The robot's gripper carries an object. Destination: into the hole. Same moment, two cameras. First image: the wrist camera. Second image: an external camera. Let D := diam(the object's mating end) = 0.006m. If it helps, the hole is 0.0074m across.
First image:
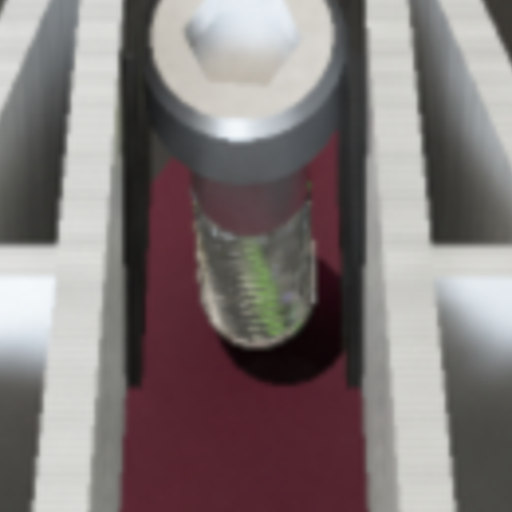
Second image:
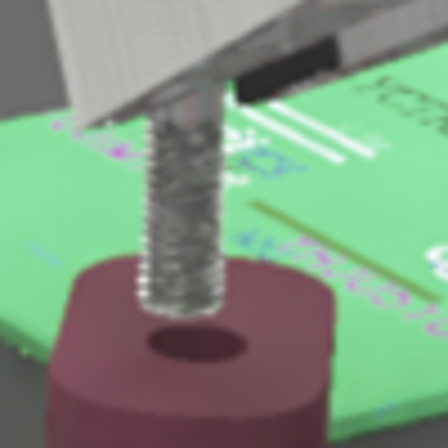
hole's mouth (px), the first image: (283, 315)
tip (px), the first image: (257, 292)
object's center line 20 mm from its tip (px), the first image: (247, 131)
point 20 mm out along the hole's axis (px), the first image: (288, 171)
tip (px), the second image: (181, 305)
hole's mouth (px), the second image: (197, 343)
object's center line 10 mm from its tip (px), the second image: (184, 171)
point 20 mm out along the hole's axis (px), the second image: (213, 77)
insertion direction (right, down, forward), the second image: [-0.06, 0.95, 0.31]
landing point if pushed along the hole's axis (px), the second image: (179, 345)
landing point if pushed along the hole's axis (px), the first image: (257, 312)
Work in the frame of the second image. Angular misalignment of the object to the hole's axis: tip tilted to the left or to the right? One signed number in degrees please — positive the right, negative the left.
2
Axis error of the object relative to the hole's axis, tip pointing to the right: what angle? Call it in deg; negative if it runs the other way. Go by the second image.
2
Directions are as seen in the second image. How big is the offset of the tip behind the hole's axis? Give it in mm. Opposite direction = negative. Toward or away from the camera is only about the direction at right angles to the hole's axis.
-1
